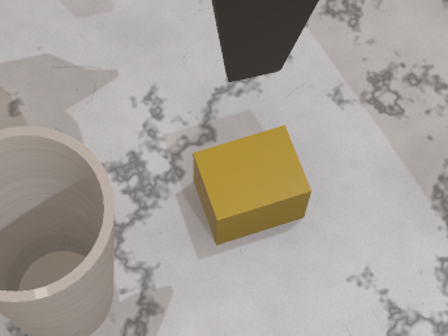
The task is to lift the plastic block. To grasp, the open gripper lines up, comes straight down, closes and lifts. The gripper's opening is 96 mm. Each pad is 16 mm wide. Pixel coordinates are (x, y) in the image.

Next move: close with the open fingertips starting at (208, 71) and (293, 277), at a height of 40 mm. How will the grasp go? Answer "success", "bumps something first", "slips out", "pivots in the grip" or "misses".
misses
